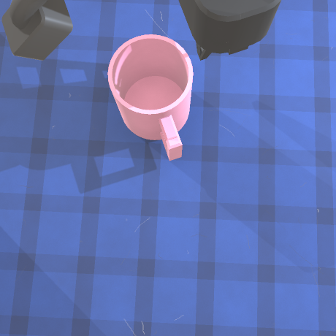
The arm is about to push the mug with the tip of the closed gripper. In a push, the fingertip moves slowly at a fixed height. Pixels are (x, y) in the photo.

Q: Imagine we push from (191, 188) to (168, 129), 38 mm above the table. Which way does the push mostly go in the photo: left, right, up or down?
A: up

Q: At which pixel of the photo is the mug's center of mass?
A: (155, 100)

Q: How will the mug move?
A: It slides along with almost no turn.
